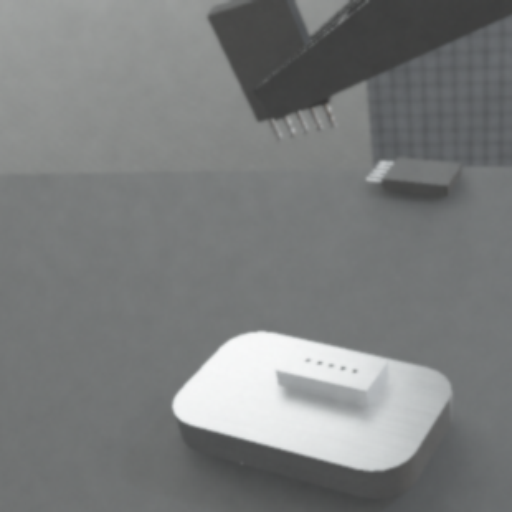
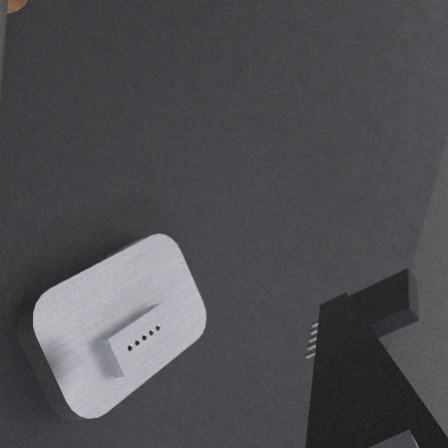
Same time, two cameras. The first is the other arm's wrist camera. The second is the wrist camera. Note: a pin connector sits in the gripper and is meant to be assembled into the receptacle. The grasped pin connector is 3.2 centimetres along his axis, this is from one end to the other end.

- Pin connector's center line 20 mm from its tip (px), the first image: x=271, y=53

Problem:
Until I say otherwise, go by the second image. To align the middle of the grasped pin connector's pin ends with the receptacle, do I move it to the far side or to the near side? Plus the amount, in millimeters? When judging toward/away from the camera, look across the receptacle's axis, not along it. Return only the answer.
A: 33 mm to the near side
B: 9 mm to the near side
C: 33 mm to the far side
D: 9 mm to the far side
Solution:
B
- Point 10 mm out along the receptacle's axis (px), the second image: x=164, y=334
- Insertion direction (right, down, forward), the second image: [-0.74, 0.26, 0.62]
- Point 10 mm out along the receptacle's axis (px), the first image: x=327, y=334
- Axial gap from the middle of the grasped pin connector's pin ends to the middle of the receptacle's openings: 59 mm
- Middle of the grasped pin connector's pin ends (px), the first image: x=306, y=132
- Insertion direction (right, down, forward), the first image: [0.07, 0.75, 0.66]
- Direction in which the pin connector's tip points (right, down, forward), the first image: [0.34, 0.67, 0.66]
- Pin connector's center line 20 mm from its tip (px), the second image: x=371, y=311
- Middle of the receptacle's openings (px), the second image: x=144, y=337
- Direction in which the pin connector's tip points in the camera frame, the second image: [-0.77, 0.47, 0.43]
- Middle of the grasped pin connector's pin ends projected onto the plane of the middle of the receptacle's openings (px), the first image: x=332, y=338
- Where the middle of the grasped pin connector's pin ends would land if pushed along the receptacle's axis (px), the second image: x=168, y=359

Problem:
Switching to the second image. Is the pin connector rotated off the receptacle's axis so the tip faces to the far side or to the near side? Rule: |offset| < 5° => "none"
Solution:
Near side
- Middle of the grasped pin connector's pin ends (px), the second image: x=309, y=339

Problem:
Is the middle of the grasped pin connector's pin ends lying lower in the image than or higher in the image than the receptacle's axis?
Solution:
Lower

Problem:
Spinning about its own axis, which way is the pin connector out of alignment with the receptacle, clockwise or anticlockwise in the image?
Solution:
It's out anticlockwise.

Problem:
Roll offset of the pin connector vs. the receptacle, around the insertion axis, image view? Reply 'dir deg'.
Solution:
ccw 14
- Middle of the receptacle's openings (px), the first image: x=331, y=365

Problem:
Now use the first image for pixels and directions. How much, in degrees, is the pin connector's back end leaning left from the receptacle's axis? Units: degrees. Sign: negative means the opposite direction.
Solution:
16

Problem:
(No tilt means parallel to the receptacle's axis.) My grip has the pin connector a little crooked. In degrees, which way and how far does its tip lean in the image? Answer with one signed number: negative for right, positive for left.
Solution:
-16°
